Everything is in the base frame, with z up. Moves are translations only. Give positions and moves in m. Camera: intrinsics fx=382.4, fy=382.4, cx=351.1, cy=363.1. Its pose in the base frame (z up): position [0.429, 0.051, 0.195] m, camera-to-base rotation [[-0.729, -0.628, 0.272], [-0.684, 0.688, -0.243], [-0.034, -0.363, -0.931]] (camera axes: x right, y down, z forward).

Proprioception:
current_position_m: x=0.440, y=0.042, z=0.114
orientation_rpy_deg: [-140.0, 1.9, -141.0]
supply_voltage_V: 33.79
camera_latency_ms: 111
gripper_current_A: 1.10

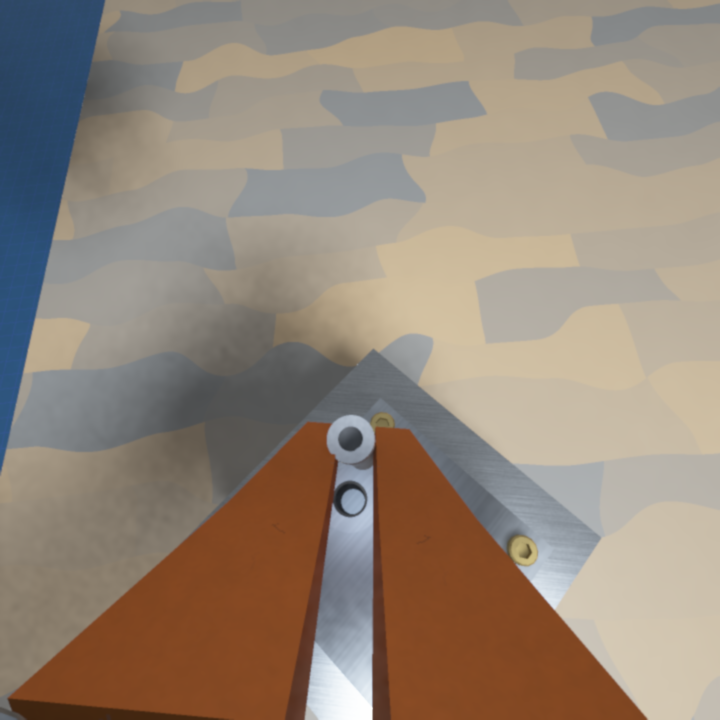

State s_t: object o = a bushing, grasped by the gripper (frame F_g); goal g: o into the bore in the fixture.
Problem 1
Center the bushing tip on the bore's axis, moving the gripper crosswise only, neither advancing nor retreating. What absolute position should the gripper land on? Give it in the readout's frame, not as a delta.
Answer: x=0.436, y=0.051, z=0.114
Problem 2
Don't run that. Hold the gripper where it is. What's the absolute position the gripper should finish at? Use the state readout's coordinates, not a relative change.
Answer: x=0.440, y=0.042, z=0.114
